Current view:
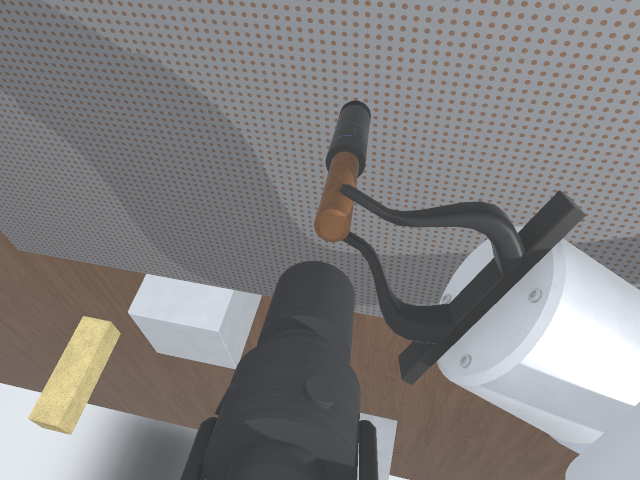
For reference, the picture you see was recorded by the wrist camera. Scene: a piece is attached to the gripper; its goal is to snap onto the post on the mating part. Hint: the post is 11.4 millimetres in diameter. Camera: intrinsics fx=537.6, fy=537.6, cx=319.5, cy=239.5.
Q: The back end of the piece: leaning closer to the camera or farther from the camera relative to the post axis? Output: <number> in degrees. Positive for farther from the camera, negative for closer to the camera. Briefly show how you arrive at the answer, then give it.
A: If it were straight, the piece would be seen about 34° from end-on
It's seen about 33° from end-on
Its back end leans 34 - 33 = 1° closer to the camera, so its leading end points farther from the camera
So: -1

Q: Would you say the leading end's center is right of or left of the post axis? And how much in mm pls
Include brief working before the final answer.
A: Leading end at [315, 295], post at [331, 228]
Gap along the axis ≈ 31.4 mm
Pushed straight on, it lands at [327, 240]
Its miss has a component of 2.1 px left
Scale that way ≈ 3.23 px/mm
Offset = 2.1 / 3.23 = 0.7 mm
So: left, 0.7 mm

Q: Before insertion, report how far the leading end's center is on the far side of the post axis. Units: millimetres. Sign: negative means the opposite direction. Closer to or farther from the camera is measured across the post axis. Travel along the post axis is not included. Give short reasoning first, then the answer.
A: Leading end at [315, 295], post at [331, 228]
Gap along the axis ≈ 31.4 mm
Pushed straight on, it lands at [327, 240]
Its miss has a component of 12.7 px farther from the camera
Scale that way ≈ 2.88 px/mm
Offset = 12.7 / 2.88 = 4.4 mm
So: 4.4

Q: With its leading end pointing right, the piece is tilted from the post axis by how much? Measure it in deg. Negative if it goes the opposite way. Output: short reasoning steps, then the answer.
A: Leading end at [315, 295]
50 mm back along its center line: [285, 445]
If it were straight, that would be at [281, 448]
The difference has a component of 2.8 px right
At about 5.64 px/mm, that's 2.8 / 5.64 = 0.5 mm
Its back end leans asin(0.5 / 50) = 1° that way, so its leading end points left
So: -1
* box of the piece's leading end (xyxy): [275, 260, 354, 328]
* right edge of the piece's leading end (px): [354, 303]
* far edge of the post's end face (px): [329, 239]
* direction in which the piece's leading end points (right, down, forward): [0.10, -0.44, 0.89]
